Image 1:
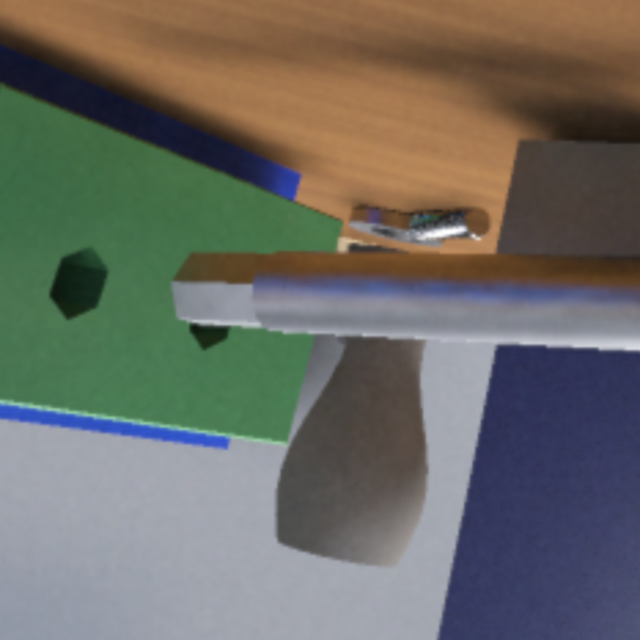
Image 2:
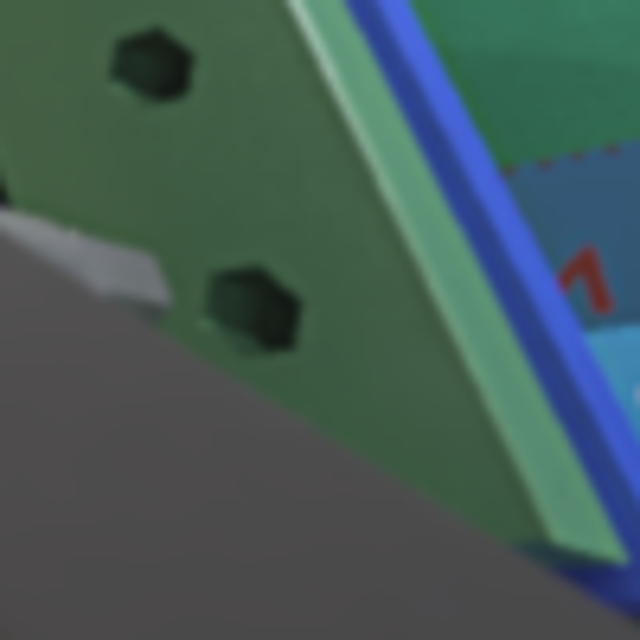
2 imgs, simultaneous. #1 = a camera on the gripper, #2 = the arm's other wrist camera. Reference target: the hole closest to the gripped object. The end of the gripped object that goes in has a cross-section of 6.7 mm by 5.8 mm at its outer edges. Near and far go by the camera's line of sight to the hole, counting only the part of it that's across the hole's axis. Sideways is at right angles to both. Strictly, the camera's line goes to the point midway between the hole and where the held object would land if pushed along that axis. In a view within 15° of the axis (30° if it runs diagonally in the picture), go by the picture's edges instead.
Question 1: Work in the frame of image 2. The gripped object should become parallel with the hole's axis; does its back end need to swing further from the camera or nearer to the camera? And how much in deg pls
4 degrees nearer

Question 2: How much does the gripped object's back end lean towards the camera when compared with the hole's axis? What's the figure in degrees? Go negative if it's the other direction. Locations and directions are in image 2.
-4

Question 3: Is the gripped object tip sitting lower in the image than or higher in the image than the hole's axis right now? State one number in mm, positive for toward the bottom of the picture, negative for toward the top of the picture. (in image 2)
2

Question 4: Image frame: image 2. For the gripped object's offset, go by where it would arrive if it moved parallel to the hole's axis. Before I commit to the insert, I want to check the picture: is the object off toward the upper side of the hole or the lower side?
It's off toward the lower side in the picture.

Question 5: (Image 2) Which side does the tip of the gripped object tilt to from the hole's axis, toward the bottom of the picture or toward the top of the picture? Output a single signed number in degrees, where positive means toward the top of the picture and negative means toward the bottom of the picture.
4
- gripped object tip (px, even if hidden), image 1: (193, 288)
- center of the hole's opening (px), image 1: (79, 282)
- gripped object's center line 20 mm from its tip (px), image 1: (370, 293)
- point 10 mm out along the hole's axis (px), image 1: (151, 295)
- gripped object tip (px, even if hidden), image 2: (127, 291)
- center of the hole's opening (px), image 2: (251, 310)
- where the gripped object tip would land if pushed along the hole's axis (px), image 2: (240, 330)
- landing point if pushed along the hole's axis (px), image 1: (74, 267)

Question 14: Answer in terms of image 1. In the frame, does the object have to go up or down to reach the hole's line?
It has to go down in the frame.

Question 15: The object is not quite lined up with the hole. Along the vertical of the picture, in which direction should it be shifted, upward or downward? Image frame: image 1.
Downward
